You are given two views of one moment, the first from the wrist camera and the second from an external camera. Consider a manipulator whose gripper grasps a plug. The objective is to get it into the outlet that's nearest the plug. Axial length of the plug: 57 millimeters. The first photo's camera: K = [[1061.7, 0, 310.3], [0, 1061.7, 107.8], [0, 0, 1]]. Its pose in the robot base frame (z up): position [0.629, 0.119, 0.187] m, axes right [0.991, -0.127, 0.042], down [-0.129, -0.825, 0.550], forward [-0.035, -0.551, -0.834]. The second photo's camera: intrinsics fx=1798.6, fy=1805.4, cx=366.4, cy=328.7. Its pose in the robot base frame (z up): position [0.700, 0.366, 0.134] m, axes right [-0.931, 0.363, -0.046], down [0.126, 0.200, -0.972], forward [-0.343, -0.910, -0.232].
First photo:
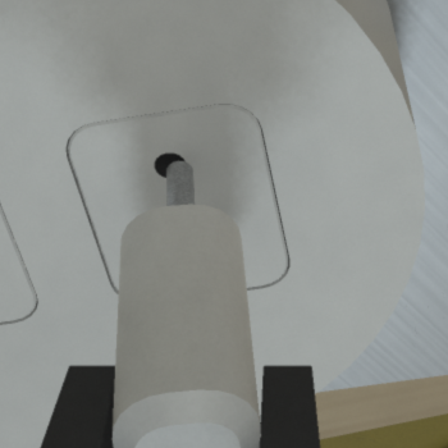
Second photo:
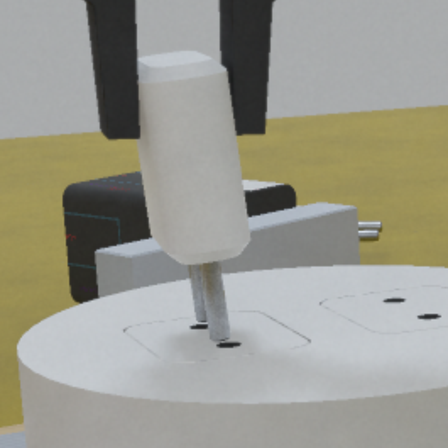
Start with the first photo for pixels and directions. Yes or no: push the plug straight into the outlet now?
No. Swing the plug's tail end 4° to the left, pivoting on its leading end. Turn it 8° anticlockwise, as seen from its tail end. Then slide it straight in.
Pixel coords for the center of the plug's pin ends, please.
(183, 215)
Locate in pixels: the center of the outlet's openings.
(182, 210)
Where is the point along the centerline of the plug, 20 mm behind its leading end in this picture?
(186, 298)
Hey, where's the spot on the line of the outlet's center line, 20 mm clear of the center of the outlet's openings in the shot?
(175, 292)
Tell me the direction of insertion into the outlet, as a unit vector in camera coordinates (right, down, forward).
[-0.04, -0.55, 0.83]
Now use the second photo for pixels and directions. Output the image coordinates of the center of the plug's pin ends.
(213, 329)
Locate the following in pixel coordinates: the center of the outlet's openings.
(214, 335)
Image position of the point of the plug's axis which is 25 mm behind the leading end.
(196, 213)
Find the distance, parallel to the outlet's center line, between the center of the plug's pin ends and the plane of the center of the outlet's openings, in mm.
1.2 mm
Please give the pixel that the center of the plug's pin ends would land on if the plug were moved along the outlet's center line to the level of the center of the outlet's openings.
(213, 335)
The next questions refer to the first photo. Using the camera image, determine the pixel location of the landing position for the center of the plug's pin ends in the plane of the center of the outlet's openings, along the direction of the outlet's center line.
(184, 210)
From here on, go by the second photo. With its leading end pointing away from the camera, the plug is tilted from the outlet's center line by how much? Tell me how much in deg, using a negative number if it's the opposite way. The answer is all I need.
0
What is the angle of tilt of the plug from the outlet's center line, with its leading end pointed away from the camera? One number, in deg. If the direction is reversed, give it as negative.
0
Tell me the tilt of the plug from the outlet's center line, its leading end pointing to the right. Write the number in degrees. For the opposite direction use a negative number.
4
